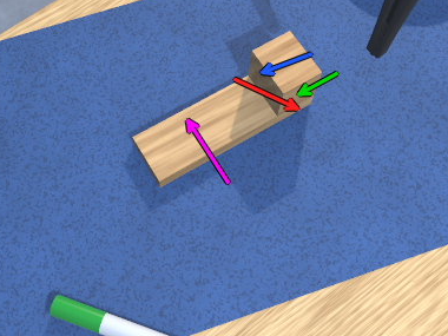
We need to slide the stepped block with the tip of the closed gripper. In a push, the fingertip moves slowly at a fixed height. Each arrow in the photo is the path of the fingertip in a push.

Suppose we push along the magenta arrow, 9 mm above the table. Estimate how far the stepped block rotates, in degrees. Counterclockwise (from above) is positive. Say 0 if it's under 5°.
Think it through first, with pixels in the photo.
The push goes from (228, 182) to (188, 121).
In the photo, it goes mostly up.
The center of mass is at (247, 101). Projected to the push's height, it's at (246, 106).
The push's line passes left of the center of mass.
Pushing up, left of the center of mass, turns it clockwise.
Answer: -29
